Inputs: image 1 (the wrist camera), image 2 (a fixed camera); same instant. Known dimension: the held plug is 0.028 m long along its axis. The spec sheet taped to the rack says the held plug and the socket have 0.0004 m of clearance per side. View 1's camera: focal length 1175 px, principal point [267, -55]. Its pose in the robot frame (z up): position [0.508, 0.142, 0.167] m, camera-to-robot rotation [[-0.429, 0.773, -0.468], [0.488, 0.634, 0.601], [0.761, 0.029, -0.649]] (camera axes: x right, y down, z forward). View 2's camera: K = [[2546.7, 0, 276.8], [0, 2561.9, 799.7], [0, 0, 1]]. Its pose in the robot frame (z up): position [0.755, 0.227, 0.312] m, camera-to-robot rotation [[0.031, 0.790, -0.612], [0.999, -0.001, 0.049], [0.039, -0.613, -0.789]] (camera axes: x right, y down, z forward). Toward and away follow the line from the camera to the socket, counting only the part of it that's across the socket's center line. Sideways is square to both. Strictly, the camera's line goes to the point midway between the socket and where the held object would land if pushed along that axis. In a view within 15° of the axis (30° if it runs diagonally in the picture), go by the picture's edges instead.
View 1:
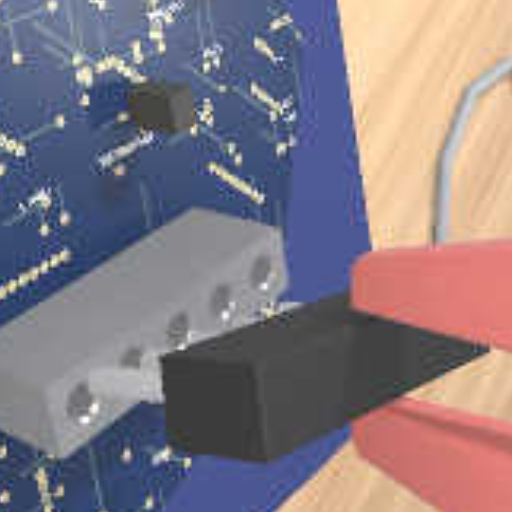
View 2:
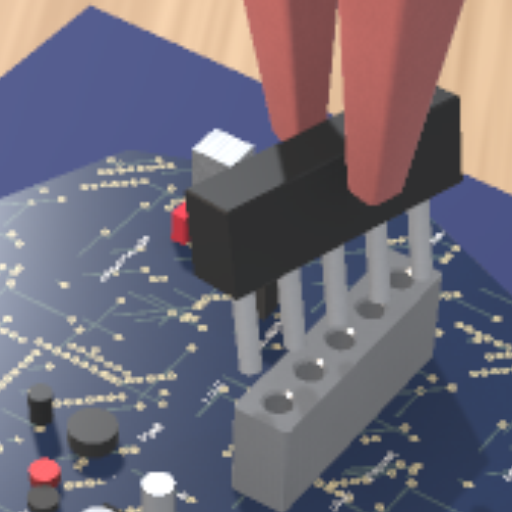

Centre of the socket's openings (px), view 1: [180, 332]
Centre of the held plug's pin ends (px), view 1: [197, 344]
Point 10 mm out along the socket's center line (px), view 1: [240, 353]
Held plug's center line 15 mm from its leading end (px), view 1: [293, 351]
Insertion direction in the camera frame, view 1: [-0.76, -0.03, 0.65]
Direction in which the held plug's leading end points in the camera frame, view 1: [-0.76, 0.17, 0.63]
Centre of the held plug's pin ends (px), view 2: [338, 321]
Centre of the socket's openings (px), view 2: [340, 338]
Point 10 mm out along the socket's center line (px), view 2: [345, 283]
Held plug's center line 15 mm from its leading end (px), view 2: [330, 227]
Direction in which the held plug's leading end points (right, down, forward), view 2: [0.08, 0.73, 0.68]
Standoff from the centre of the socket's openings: 4 mm
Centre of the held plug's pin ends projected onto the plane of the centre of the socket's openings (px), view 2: [336, 342]
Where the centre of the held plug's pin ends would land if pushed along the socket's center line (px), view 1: [174, 336]

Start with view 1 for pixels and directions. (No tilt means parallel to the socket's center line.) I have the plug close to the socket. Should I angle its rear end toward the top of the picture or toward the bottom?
Bottom

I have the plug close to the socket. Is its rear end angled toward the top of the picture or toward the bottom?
Top

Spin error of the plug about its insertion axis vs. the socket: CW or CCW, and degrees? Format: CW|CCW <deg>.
CW 15.9

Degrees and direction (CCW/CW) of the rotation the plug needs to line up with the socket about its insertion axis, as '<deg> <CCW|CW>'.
15.9 CCW

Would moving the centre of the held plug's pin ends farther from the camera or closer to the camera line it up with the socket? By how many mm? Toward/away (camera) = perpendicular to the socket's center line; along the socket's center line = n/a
1 mm farther

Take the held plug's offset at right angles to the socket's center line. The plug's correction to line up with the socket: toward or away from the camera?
Away

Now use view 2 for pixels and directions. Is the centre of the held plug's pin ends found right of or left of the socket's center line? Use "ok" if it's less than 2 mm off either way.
ok
